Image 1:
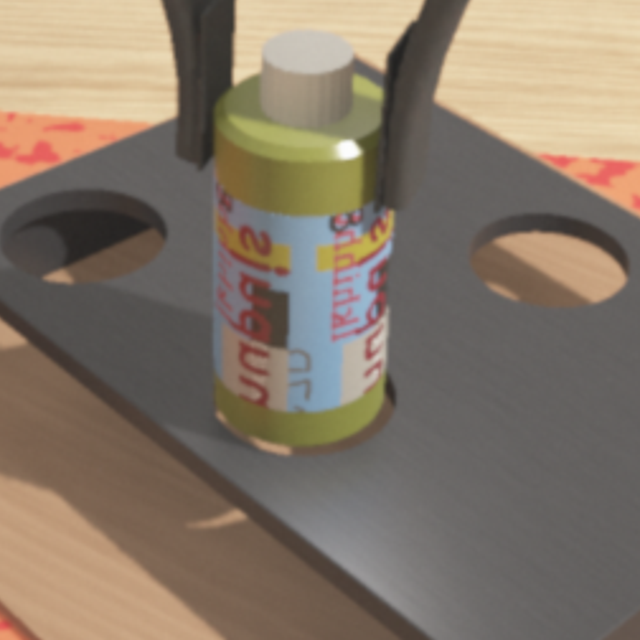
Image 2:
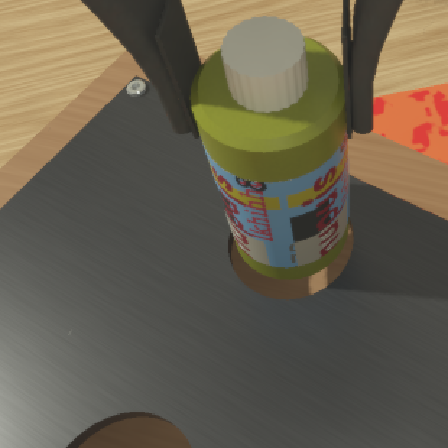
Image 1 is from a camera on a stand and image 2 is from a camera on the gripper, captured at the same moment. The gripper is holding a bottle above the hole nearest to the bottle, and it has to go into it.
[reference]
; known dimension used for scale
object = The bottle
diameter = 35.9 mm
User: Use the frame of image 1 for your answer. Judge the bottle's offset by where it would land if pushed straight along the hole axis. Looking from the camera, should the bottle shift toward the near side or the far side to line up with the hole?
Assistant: Far side

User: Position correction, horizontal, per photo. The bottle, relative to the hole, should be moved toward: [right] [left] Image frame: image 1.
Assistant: Right

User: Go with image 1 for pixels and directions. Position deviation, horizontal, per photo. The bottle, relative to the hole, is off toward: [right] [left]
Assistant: Left

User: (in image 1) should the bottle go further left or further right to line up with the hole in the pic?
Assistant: further right
